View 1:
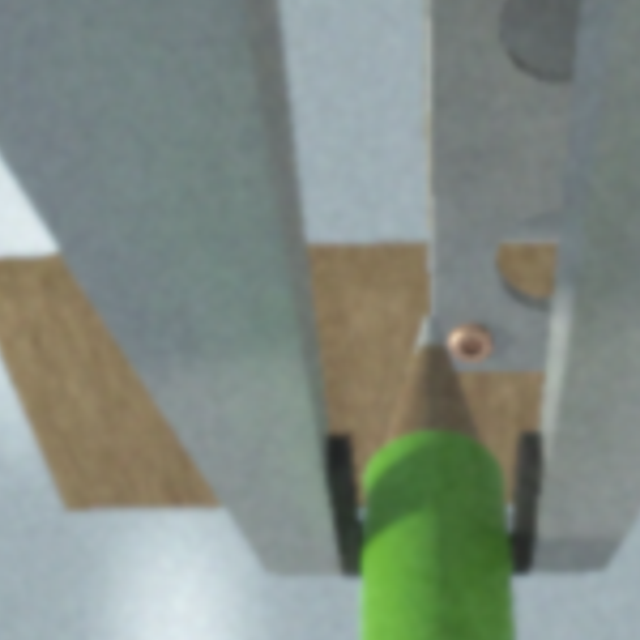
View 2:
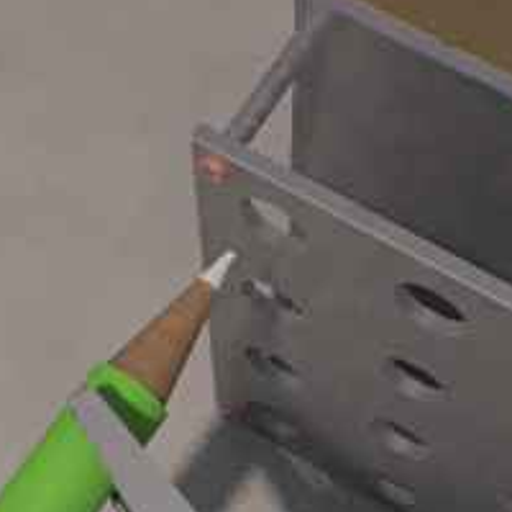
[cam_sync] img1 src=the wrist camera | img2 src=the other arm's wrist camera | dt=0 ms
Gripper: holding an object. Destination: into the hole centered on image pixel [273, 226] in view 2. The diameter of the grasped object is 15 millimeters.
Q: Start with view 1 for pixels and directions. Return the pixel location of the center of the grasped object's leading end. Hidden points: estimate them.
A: (430, 321)

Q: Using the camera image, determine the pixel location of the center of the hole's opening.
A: (554, 262)

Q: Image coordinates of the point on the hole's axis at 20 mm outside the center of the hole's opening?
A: (566, 348)

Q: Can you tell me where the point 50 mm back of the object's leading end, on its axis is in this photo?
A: (437, 616)

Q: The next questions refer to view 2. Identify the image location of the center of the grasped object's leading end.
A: (231, 253)

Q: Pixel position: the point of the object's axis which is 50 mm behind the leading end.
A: (63, 483)

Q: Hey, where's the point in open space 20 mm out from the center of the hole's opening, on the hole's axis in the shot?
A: (216, 309)

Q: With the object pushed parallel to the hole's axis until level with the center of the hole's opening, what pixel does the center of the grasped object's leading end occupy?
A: (279, 184)

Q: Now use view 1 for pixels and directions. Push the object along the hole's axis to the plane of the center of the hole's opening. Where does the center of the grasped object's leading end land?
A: (430, 255)

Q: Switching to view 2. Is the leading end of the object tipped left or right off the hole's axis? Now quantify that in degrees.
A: right, 1°

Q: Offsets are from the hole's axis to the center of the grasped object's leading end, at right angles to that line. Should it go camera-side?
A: No.

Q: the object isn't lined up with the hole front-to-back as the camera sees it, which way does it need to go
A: back, away from the camera

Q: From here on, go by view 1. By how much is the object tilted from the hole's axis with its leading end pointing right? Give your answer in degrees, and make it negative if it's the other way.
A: 0
